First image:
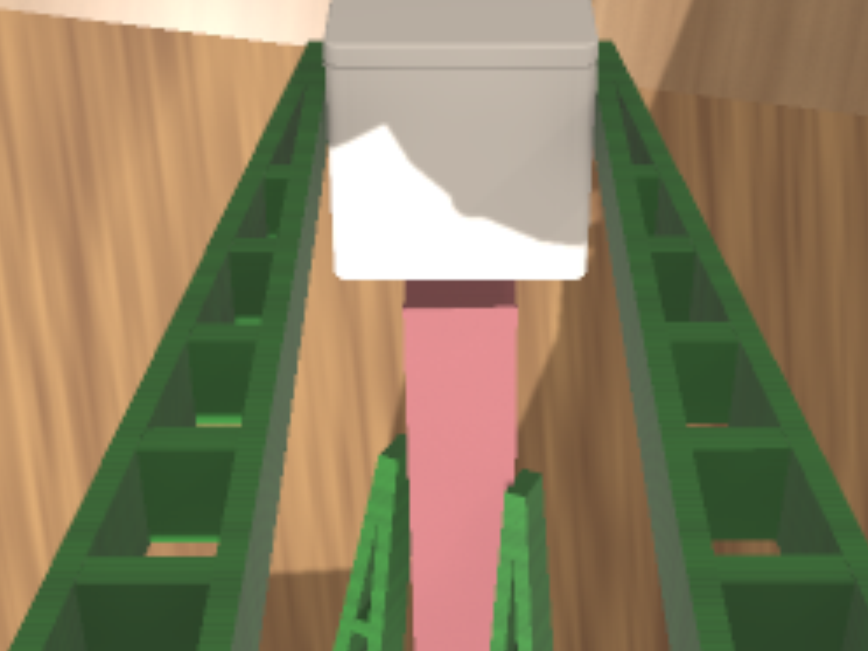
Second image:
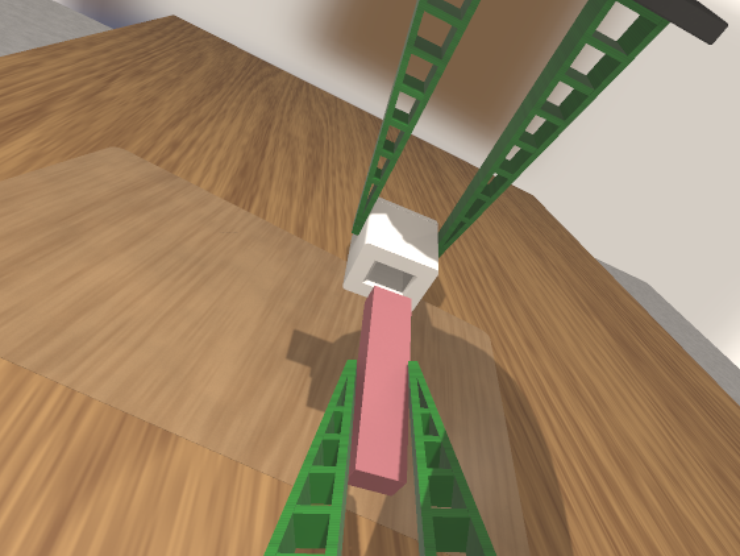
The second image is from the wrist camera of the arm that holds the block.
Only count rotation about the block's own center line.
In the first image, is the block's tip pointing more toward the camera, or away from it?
Toward
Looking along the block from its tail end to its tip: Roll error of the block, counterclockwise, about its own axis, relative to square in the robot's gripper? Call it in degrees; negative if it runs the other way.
-23
